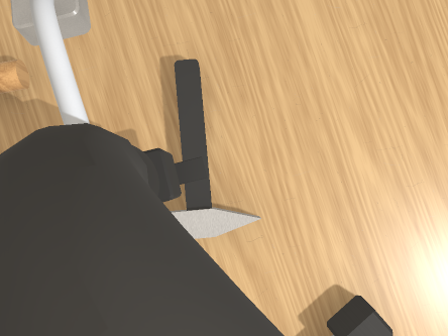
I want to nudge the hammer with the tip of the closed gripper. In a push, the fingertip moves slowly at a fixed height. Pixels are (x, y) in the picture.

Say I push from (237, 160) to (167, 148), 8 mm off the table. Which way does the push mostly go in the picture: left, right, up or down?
left

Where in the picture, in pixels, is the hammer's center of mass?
(196, 215)

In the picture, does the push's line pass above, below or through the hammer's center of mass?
Above it

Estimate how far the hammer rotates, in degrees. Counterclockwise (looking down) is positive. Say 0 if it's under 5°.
36
